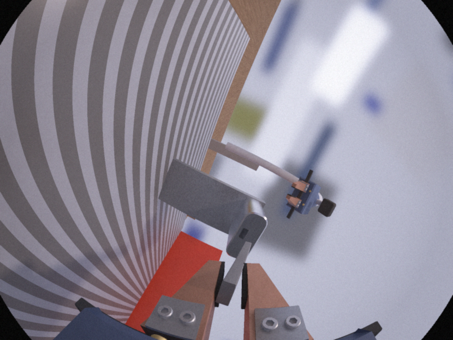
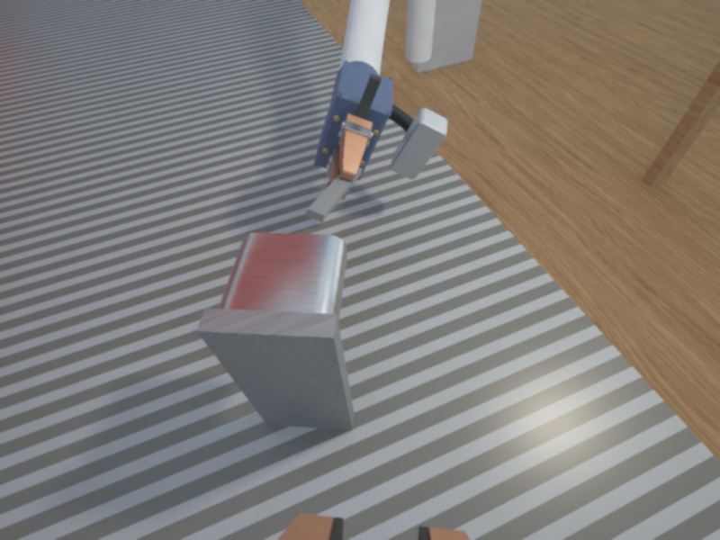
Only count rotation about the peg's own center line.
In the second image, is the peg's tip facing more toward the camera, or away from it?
Toward
